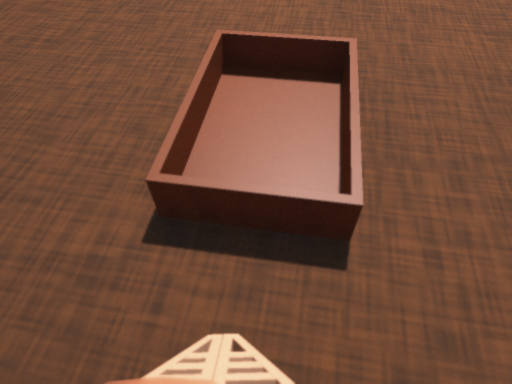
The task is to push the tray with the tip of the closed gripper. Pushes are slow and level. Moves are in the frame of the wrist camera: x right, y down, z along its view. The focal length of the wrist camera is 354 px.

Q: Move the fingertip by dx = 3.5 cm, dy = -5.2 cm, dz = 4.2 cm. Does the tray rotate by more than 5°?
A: Yes.

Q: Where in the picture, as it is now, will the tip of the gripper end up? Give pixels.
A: (312, 181)

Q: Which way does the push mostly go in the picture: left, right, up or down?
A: up

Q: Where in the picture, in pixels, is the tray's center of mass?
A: (271, 122)
